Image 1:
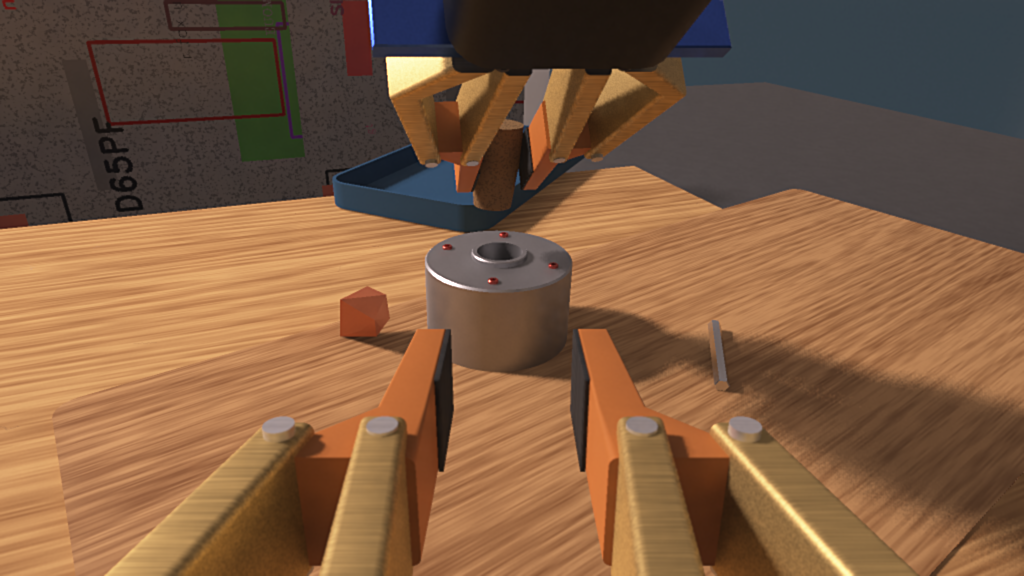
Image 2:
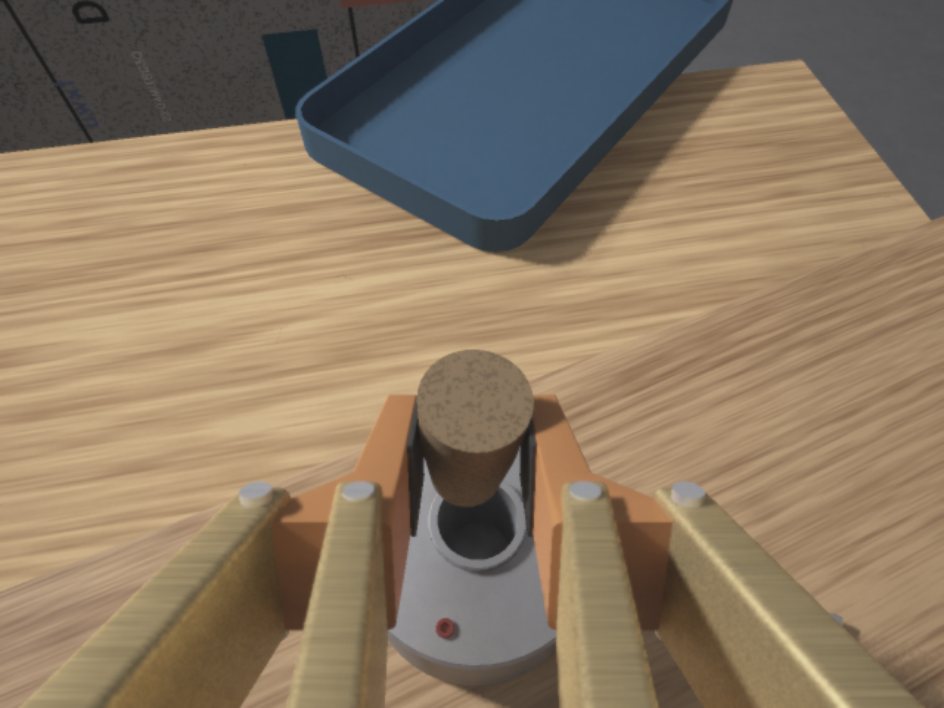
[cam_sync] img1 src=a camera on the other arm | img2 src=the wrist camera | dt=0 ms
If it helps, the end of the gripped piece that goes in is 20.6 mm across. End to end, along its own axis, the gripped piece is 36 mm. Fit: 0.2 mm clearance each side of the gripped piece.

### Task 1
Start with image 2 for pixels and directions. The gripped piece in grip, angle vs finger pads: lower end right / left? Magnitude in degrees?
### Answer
Left, 3 degrees

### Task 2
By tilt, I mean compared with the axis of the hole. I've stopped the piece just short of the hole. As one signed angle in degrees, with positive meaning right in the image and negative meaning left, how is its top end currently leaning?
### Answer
3°

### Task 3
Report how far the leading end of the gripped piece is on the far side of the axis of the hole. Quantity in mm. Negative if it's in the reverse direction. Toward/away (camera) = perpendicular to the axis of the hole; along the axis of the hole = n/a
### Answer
4.2
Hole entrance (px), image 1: (499, 251)
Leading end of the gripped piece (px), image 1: (492, 204)
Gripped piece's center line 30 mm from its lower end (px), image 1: (497, 137)
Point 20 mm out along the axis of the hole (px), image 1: (500, 209)
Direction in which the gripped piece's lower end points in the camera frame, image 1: [-0.08, 0.90, 0.44]
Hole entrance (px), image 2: (477, 518)
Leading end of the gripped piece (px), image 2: (465, 472)
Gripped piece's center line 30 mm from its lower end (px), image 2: (473, 413)
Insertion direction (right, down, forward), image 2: [0.00, 0.54, 0.84]
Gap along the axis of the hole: 21.0 mm
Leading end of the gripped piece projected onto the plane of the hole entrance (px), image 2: (466, 503)
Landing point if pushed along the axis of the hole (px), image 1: (491, 247)

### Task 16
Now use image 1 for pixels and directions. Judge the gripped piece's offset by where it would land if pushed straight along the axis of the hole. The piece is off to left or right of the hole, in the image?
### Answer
Left

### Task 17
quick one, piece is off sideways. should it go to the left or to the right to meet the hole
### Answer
to the right
